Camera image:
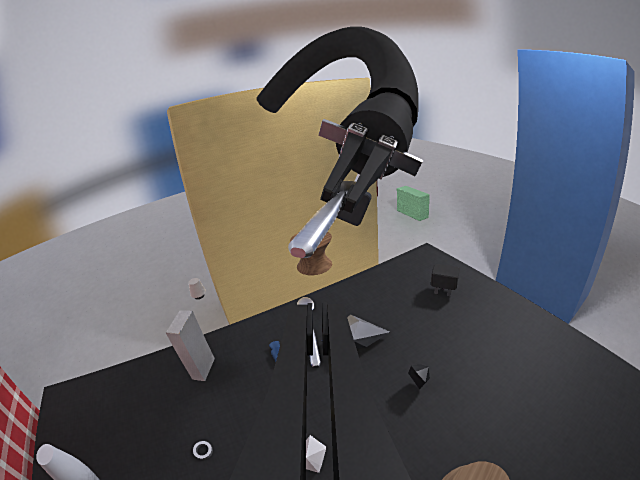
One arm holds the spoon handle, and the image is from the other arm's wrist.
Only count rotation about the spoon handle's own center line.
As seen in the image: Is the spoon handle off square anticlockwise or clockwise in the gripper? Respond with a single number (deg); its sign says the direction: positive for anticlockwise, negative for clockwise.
18
